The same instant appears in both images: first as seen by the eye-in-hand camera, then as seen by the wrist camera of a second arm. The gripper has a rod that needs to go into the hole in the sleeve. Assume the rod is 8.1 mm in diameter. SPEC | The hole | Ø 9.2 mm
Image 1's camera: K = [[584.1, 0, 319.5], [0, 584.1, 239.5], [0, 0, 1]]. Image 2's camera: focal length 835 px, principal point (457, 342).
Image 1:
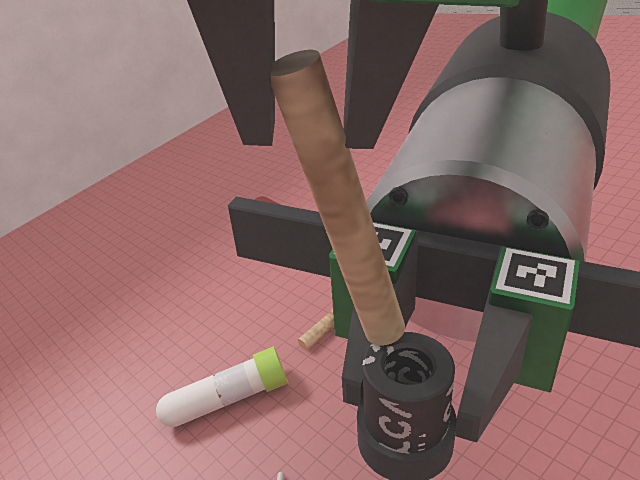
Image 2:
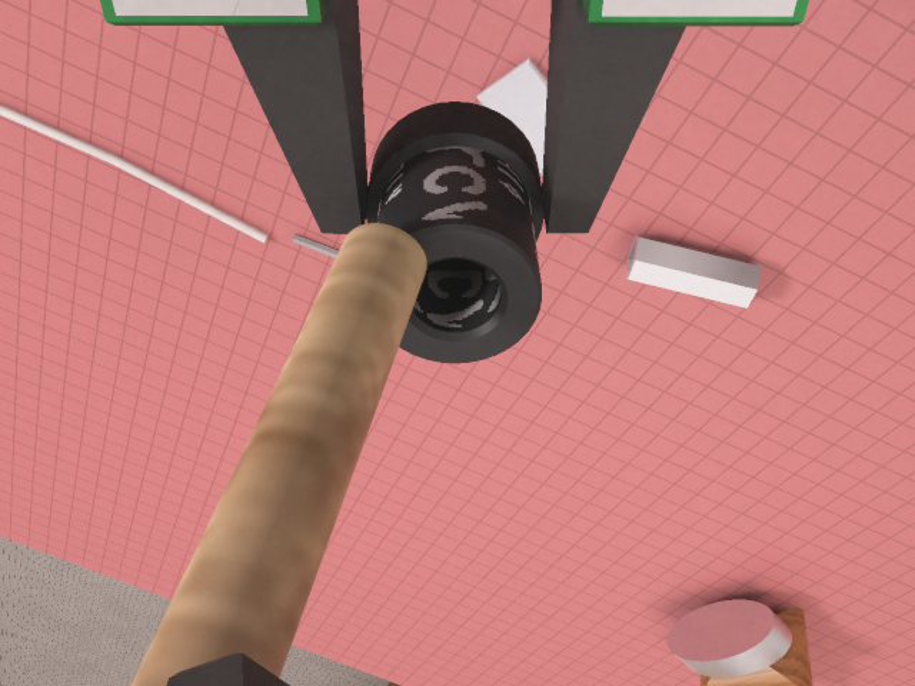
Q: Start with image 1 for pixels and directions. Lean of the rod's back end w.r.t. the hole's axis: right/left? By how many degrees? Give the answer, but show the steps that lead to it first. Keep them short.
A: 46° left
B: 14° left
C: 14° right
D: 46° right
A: Tip at (385, 329)
50 mm back along its center line: (307, 106)
If it were straight, that would be at (387, 89)
The difference has a component of 78.2 px left
At about 6.67 px/mm, that's 78.2 / 6.67 = 11.7 mm
Its back end leans asin(11.7 / 50) = 14° that way, so its tip points right
Answer: B
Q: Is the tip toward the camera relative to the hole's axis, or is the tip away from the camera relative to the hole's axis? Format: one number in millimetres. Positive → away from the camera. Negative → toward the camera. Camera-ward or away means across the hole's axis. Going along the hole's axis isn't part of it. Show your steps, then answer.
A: Image 1: tip at (385, 329), hole at (408, 363)
Image 2: tip at (384, 257), hole at (455, 300)
Let g be the gap along the axis, d the offset away from image 1's camera, and s the offset to the right in image 1
s ≈ -4.7 mm
In image 1 it looks 6.2 mm out along the axis: 0.67 g + 0.74 d + 0.02 s = 6.2
In image 2 it looks -4.0 mm out along the axis: 0.61 g - 0.77 d - 0.22 s = -4.0
Solving: g = 1.2 mm, d = 7.5 mm
Answer: 7.5
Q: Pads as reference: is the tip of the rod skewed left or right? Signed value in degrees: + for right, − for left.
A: 19
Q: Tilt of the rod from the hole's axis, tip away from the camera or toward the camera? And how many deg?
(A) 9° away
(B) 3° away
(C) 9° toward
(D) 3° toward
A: B
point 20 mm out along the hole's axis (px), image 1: (412, 282)
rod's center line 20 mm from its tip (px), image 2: (315, 423)
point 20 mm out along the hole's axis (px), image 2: (455, 450)
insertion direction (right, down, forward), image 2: [0.00, -0.64, 0.76]
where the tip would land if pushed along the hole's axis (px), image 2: (385, 251)
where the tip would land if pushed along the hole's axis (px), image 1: (385, 333)
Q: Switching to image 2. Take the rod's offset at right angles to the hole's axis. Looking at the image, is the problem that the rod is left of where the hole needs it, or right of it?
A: It's left of it.
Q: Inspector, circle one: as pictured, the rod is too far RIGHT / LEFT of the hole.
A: Left
